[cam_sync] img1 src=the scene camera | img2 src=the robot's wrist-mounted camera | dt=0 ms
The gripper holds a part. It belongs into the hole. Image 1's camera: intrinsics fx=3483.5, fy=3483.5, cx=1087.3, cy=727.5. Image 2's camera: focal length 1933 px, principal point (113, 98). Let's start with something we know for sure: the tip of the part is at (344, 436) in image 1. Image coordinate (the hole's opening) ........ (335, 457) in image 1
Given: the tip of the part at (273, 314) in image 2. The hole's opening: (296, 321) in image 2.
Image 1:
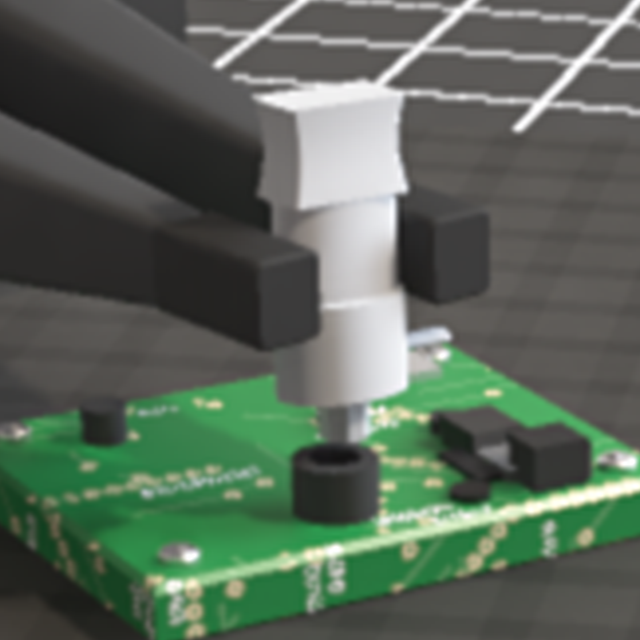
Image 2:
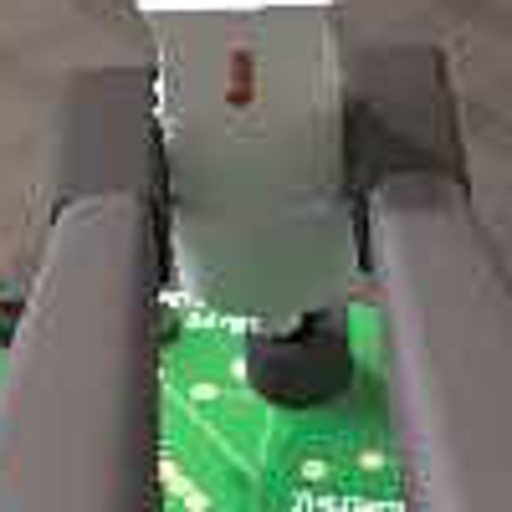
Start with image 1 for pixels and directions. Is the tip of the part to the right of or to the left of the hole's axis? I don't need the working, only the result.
right

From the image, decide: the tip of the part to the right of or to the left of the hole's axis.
right

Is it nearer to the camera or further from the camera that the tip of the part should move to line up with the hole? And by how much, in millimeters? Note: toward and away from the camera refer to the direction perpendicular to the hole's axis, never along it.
2 mm nearer

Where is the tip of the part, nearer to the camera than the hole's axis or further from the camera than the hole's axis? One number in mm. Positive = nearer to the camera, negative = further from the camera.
-2

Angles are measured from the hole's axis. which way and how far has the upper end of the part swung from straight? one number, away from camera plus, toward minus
+3°

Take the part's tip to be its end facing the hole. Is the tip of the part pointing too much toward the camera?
Yes

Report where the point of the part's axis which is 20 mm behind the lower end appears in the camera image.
(336, 263)

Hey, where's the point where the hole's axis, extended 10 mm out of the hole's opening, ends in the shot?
(332, 372)

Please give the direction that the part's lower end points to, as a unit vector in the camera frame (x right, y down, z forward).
[-0.04, 0.92, 0.38]

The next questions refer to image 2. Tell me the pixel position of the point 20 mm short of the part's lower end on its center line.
(255, 152)

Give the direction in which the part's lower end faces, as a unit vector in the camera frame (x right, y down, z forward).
[0.13, 0.75, 0.65]

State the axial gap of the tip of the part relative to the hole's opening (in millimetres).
2

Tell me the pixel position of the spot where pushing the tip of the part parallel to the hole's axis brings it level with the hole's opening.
(274, 328)

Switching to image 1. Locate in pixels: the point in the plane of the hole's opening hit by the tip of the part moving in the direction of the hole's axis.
(344, 450)

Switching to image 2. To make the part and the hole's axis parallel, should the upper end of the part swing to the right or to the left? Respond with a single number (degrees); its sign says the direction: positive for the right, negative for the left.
+1
